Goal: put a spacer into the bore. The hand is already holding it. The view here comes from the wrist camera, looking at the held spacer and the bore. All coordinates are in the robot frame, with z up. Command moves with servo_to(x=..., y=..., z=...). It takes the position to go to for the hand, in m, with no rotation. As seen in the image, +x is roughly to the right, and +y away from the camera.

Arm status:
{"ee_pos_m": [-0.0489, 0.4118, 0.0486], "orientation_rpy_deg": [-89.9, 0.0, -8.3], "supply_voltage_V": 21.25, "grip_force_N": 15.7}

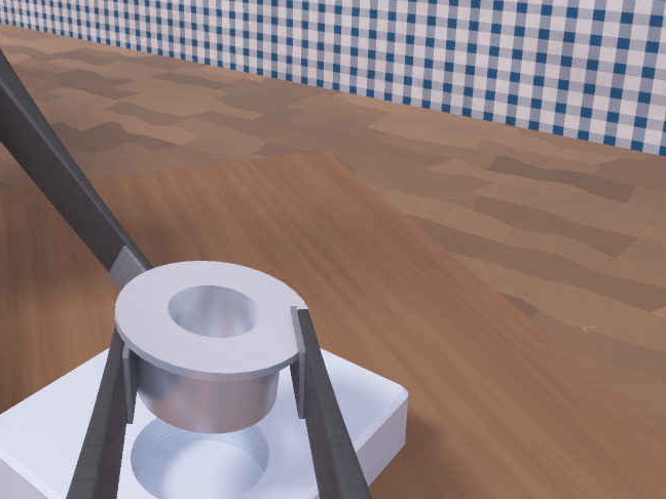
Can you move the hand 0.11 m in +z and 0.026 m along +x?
servo_to(x=-0.0229, y=0.4118, z=0.1586)

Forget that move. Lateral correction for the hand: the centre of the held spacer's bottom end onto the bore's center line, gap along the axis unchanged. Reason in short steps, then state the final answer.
Now at [-0.0489, 0.4118, 0.0486]
Move by [-0.0022, 0.0003, 0.0000]
x: -0.0489 - 0.0022 = -0.0511
y: 0.4118 + 0.0003 = 0.4121
z: 0.0486 + 0.0000 = 0.0486
=> servo_to(x=-0.0511, y=0.4121, z=0.0486)
